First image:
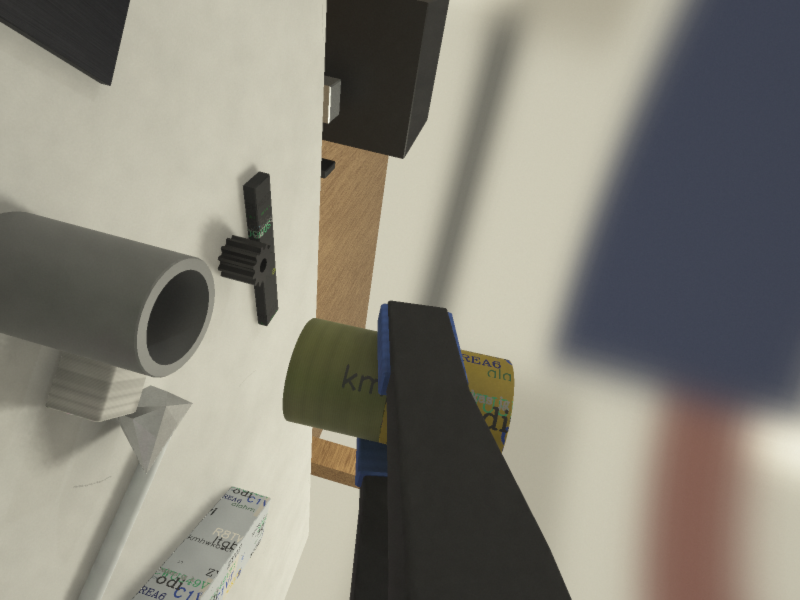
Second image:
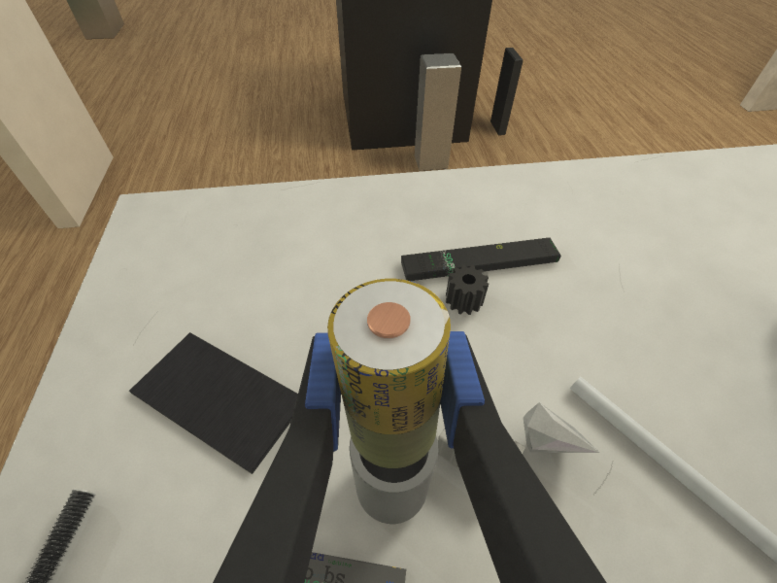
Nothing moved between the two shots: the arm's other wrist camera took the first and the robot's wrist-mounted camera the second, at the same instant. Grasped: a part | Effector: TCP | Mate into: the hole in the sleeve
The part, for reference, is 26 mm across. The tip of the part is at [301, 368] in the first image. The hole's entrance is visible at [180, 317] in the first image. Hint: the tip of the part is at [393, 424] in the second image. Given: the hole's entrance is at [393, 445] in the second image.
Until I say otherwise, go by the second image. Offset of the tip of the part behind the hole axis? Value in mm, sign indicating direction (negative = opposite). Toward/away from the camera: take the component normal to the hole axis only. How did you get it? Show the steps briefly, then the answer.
The second image: tip at [393, 424], hole at [393, 445]
The first image: tip at [301, 368], hole at [180, 317]
Let g be the gap along the axis, d the offset away from the second image's camera, and s the offset to the right in the second image
s ≈ -0.5 mm
In the second image it looks 5.9 mm out along the axis: 0.34 g + 0.94 d = 5.9
In the first image it looks 29.7 mm out along the axis: 0.87 g + 0.38 d + 0.31 s = 29.7
Solving: g = 37.5 mm, d = -7.3 mm
Answer: -7.3
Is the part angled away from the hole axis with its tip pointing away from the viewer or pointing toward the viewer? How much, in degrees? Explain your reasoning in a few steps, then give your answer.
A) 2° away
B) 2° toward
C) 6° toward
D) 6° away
Tip at [393, 424]
50 mm back along its center line: [388, 321]
If it were straight, that would be at [396, 329]
The difference has a component of 7.3 px away from the viewer
At about 3.92 px/mm, that's 7.3 / 3.92 = 1.9 mm
Its back end leans asin(1.9 / 50) = 2° that way, so its tip points toward the viewer
Answer: B
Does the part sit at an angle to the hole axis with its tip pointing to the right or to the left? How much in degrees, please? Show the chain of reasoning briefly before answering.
Tip at [393, 424]
50 mm back along its center line: [388, 321]
If it were straight, that would be at [396, 329]
The difference has a component of 8.5 px to the left
At about 4.78 px/mm, that's 8.5 / 4.78 = 1.8 mm
Its back end leans asin(1.8 / 50) = 2° that way, so its tip points to the right
Answer: Right, 2°
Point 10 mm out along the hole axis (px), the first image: [215, 326]
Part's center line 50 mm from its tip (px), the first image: [499, 412]
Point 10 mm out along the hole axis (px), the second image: [394, 435]
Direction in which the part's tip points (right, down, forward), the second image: [0.03, 0.67, 0.74]
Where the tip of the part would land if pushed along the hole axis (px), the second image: [391, 464]
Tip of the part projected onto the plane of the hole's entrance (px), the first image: [163, 329]
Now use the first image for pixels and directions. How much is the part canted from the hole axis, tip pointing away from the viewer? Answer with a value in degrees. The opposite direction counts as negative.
0
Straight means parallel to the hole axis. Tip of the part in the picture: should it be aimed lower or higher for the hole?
higher
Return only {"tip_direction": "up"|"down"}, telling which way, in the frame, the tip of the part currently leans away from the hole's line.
{"tip_direction": "down"}
